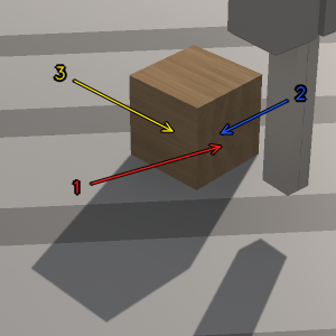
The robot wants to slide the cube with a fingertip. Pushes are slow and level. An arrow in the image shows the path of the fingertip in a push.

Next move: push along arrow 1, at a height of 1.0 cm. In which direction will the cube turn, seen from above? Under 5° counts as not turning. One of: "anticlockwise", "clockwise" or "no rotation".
anticlockwise
